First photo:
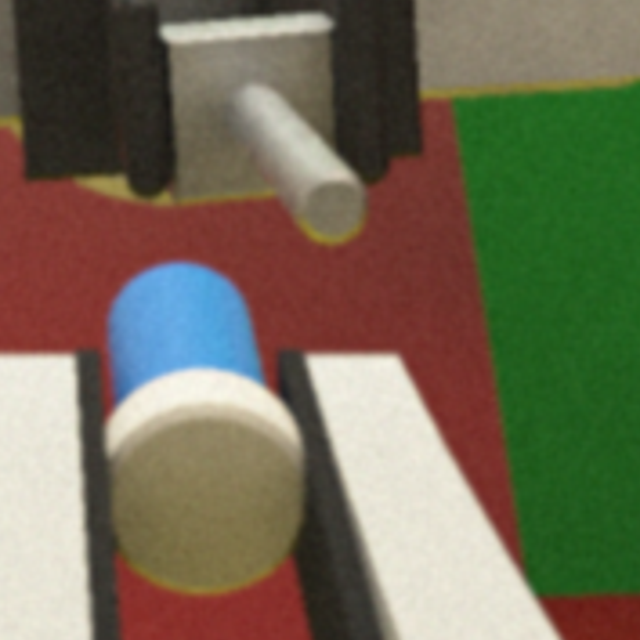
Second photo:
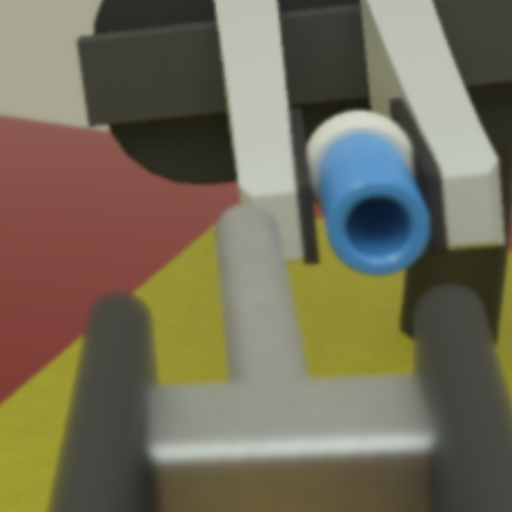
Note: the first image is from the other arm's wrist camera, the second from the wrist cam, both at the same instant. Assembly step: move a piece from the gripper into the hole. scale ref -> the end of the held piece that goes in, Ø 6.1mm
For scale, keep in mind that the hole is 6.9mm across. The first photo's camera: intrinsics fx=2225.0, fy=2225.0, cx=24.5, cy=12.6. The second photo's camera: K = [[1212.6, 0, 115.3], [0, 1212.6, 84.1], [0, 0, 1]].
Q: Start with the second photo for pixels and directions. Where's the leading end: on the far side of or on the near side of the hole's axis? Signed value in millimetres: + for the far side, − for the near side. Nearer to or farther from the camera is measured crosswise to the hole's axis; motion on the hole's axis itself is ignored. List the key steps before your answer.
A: The second photo: leading end at [246, 230], hole at [378, 228]
The first photo: leading end at [333, 208], hole at [178, 327]
Let g be the gap along the axis, d the offset away from the second photo's camera, and s the offset to the right in the second photo
s ≈ -13.2 mm
In the second photo it looks -3.2 mm out along the axis: 0.32 g + 0.94 d + 0.15 s = -3.2
In the first photo it looks 7.6 mm out along the axis: 0.42 g - 0.89 d + 0.17 s = 7.6
Solving: g = 12.0 mm, d = -5.4 mm
Final answer: -5.4
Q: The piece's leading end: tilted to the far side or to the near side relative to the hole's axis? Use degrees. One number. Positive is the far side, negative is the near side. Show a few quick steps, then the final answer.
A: If it were straight, the piece would be seen about 18° from end-on
It's seen about 26° from end-on
Its back end leans 26 - 18 = 8° to the far side, so its leading end points to the near side
Final answer: -8
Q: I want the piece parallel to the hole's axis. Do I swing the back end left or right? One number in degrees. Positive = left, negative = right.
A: 3
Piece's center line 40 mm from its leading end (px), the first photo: [253, 114]
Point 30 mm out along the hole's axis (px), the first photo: [156, 188]
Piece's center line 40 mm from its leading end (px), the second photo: [285, 490]
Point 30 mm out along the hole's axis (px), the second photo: [412, 341]
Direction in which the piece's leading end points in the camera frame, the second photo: [0.04, -0.32, 0.95]
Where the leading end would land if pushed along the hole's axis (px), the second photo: [247, 195]
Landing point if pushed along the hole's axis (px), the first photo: [355, 266]
